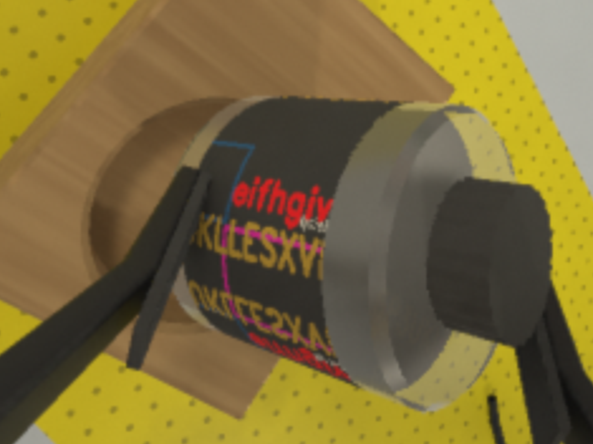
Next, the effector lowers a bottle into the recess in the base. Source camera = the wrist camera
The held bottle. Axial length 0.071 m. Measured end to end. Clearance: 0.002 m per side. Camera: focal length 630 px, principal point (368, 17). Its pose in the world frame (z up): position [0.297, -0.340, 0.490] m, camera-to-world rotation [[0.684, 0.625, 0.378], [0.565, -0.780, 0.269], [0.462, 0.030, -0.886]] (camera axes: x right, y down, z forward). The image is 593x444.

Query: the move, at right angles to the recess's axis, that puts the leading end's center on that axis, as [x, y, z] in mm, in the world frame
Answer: [-1.0, -9.1, 0.0]

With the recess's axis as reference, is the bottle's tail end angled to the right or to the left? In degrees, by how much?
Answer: Right, 25°

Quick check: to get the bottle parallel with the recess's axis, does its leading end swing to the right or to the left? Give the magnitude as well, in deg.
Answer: Right, 25°

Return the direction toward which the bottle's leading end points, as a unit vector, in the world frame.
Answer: [-0.29, -0.32, -0.90]

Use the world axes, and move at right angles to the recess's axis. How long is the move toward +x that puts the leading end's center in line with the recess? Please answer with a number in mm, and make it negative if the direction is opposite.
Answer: -1.0

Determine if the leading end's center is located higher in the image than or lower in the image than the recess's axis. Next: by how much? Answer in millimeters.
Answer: Higher, 6.4 mm

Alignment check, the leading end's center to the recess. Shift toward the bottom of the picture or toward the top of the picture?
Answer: Down

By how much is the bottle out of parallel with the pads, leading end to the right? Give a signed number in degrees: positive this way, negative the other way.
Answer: -44

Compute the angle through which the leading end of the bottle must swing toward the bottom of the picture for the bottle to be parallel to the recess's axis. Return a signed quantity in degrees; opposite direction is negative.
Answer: -4

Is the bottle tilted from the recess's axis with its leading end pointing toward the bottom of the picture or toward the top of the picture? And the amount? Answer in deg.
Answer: Down, 4°

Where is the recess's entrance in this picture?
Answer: (210, 215)

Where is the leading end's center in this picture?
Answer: (254, 208)

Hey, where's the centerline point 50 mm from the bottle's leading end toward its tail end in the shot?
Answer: (425, 243)

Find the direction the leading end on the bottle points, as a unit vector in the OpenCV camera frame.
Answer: [-0.79, 0.04, 0.61]

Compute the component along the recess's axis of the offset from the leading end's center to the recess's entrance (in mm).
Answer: 18.2 mm

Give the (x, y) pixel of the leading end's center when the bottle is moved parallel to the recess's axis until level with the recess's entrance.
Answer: (234, 188)
